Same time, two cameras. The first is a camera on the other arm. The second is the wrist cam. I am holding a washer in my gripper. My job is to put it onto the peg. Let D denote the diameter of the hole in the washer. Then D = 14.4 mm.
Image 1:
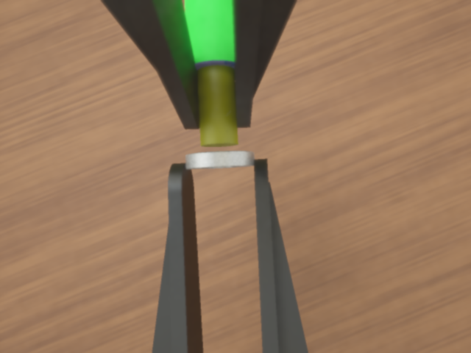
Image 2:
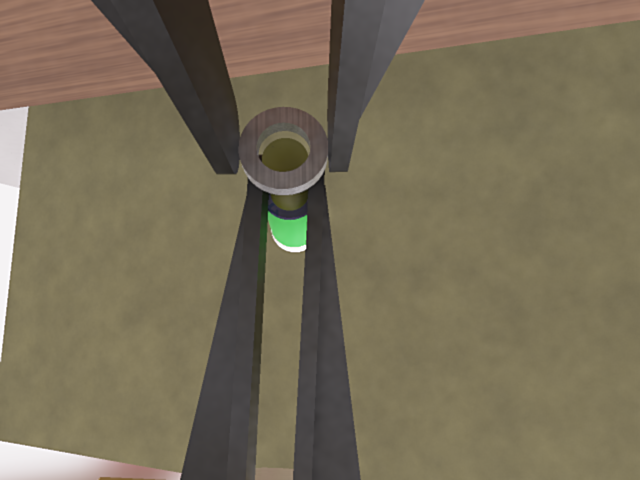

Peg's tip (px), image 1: (219, 145)
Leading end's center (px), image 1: (219, 153)
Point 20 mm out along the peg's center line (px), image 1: (222, 202)
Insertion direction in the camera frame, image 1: [-0.05, -1.00, 0.00]
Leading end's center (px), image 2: (284, 154)
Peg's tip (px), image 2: (285, 159)
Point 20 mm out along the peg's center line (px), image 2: (280, 124)
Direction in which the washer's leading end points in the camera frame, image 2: [-0.01, 0.26, 0.97]
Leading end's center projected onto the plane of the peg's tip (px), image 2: (285, 159)
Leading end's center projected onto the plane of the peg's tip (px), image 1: (219, 145)
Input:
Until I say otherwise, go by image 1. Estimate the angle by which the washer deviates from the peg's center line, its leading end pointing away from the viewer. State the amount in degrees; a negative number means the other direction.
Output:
0
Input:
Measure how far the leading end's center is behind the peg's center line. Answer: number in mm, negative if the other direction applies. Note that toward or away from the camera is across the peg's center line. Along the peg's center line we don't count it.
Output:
0.0
